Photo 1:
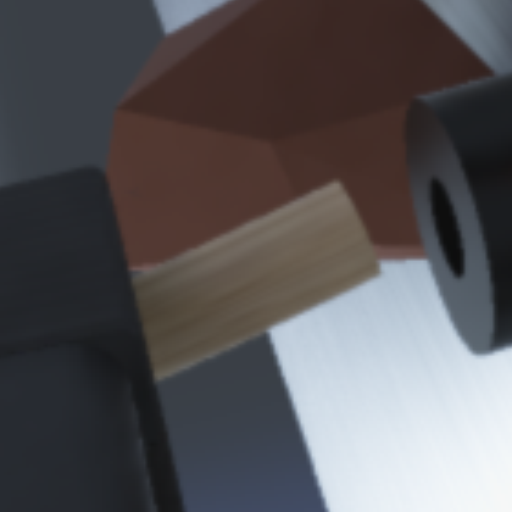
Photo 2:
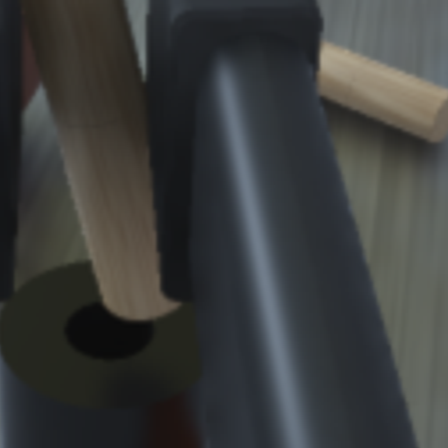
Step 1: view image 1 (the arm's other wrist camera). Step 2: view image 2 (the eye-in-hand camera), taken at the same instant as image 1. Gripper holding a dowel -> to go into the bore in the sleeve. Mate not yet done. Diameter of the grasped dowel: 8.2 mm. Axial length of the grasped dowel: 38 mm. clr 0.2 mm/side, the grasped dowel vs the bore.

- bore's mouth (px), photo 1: (446, 228)
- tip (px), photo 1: (359, 228)
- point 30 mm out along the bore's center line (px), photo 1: (83, 323)
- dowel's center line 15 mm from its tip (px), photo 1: (183, 311)
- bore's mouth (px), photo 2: (109, 329)
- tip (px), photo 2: (147, 288)
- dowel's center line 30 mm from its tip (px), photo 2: (80, 30)
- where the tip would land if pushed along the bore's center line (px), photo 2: (144, 344)
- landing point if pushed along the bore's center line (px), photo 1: (450, 202)
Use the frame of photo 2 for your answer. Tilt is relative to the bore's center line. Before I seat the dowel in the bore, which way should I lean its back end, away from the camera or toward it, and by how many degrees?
Away from the camera, by 2 degrees.
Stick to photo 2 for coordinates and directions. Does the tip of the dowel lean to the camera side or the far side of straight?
It leans to the far side, by 2°.
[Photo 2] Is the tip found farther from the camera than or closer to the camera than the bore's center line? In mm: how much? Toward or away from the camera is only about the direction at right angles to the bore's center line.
closer, 2 mm
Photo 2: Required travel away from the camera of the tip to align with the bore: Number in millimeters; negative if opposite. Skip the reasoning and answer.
2
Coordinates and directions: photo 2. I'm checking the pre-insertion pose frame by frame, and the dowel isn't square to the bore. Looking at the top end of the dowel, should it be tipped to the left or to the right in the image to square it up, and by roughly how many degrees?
To the right, about 12°
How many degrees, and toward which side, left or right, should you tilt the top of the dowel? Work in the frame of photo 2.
12 degrees, right
